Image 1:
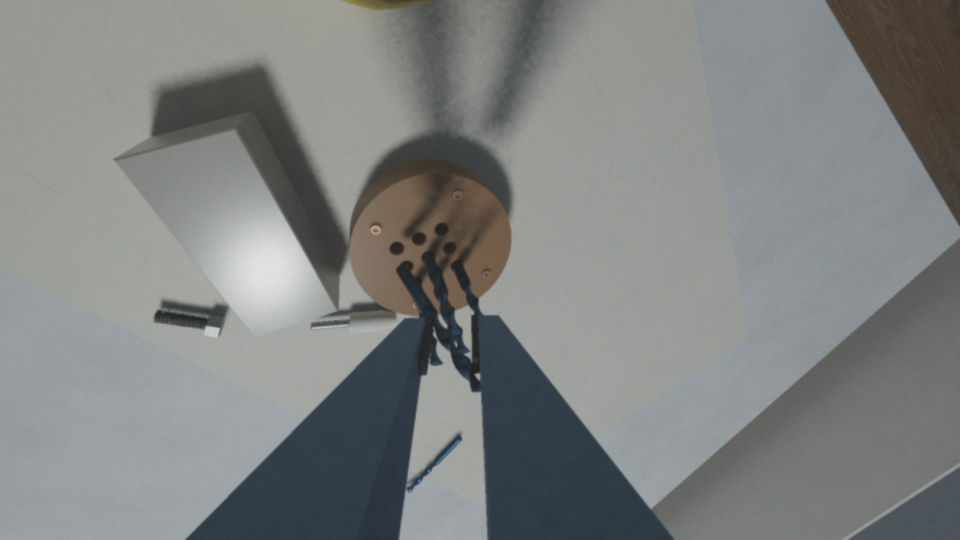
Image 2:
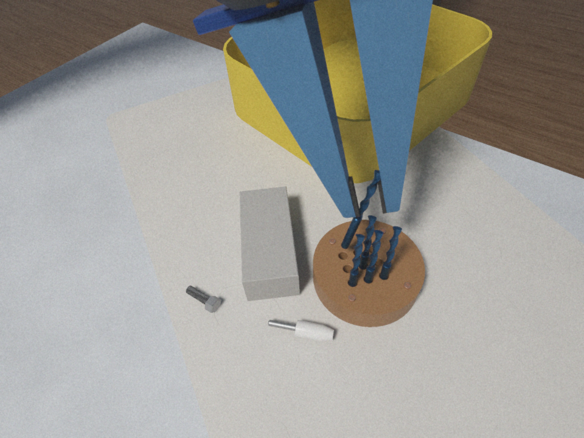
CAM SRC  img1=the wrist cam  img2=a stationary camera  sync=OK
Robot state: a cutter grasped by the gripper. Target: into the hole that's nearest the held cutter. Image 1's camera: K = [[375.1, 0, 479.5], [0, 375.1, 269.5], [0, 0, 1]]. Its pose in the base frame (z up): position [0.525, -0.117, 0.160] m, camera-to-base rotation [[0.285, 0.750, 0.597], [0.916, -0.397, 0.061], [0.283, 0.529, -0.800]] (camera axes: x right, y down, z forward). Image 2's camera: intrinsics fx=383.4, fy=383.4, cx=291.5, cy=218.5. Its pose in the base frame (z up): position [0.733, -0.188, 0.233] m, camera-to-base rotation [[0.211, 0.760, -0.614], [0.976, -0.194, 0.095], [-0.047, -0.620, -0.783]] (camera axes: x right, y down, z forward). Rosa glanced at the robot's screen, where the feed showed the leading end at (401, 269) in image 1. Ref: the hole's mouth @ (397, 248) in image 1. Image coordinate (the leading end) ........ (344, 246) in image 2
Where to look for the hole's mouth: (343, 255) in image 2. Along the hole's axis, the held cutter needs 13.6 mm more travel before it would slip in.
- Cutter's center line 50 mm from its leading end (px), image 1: (453, 349)
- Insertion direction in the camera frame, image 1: [-0.28, -0.53, 0.80]
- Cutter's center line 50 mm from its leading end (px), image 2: (369, 193)
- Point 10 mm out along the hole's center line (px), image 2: (344, 246)
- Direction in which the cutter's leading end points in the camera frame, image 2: [-0.15, 0.61, 0.78]
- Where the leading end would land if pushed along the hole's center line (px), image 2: (343, 257)
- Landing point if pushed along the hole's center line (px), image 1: (397, 252)
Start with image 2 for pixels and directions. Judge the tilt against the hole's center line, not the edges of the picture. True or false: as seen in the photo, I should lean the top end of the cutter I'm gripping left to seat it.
True
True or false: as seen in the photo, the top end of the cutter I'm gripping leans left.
False
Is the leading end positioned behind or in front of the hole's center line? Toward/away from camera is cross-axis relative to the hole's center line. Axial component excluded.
In front
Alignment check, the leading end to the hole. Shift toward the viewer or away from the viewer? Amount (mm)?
Away, 2 mm
